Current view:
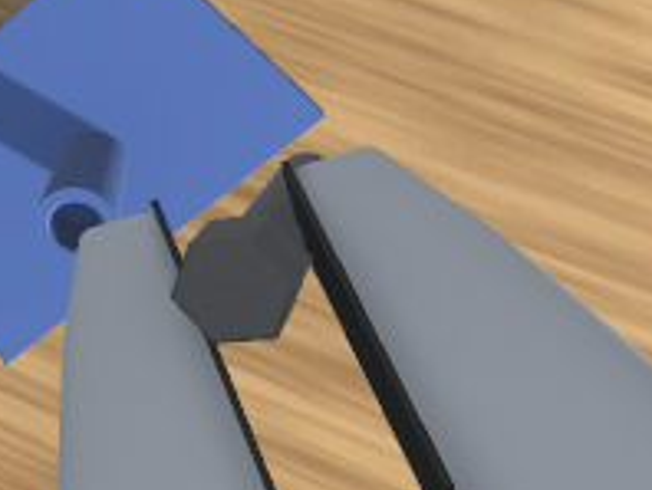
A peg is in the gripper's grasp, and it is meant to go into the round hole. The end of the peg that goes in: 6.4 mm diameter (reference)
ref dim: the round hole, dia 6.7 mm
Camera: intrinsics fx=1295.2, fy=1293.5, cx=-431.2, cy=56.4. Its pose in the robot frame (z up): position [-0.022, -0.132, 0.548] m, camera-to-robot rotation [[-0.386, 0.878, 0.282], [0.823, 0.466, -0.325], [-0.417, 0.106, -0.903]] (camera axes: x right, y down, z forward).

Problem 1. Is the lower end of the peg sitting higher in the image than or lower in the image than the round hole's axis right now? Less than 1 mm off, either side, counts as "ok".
Higher

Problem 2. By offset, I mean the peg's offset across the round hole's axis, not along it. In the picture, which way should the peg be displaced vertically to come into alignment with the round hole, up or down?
Down

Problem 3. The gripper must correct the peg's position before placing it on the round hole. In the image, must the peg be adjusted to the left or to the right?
To the left

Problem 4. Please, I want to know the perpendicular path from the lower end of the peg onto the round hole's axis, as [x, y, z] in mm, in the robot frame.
[20.7, -20.0, 0.0]

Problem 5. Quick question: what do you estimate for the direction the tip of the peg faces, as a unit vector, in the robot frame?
[-0.10, 0.17, -0.98]

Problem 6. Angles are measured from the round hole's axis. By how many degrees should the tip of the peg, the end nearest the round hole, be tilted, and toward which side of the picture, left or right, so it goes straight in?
11° to the left

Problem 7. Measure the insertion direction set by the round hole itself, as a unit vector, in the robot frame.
[0.00, 0.00, -1.00]

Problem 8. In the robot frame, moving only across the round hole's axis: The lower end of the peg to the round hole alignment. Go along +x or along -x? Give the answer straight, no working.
+x

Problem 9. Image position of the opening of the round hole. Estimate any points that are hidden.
(75, 226)

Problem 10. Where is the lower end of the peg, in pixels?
(308, 177)

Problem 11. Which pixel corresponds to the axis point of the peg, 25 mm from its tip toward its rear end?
(279, 220)

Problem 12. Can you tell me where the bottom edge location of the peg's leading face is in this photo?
(306, 202)

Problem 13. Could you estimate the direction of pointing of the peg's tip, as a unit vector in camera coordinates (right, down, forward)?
[0.58, -0.11, 0.80]

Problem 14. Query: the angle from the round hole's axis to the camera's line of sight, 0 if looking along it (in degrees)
14

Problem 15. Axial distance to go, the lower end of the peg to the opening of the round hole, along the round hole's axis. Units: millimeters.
Hard to tell from nearly end-on: about 0 to 21 mm. A side view would settle it.

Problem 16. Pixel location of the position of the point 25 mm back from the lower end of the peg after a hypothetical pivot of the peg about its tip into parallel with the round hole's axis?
(331, 221)

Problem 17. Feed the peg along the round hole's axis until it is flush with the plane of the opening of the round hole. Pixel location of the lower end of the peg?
(304, 169)
